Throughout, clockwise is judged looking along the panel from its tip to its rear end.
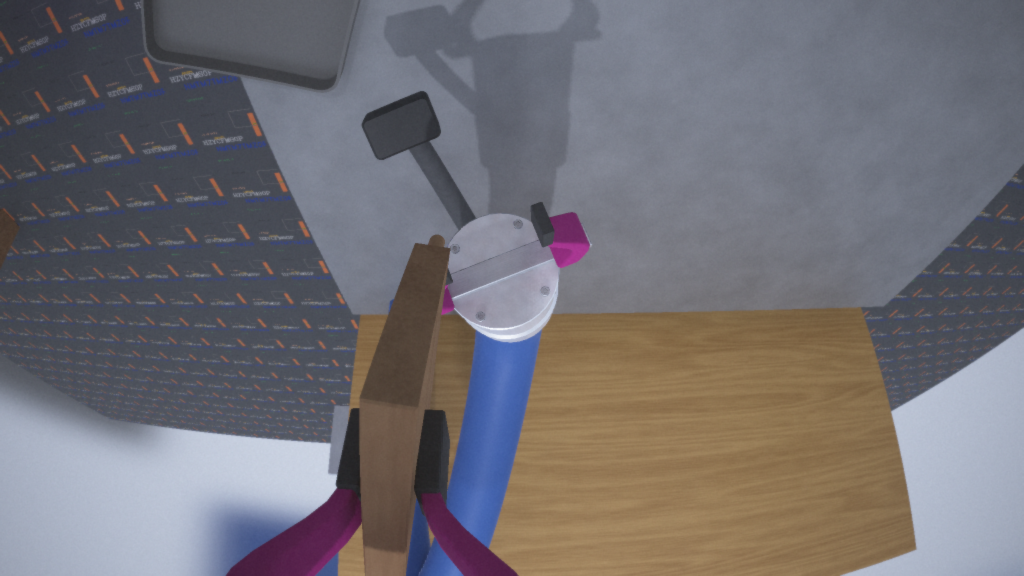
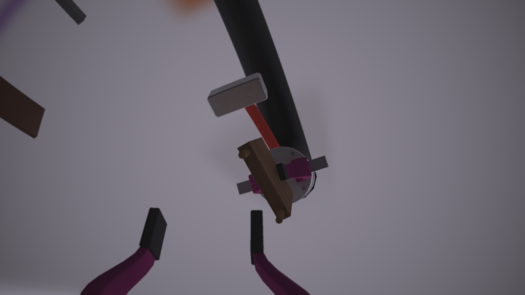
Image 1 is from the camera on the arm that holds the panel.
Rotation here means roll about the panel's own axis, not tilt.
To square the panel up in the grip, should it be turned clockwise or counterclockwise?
Clockwise

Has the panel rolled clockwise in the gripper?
No
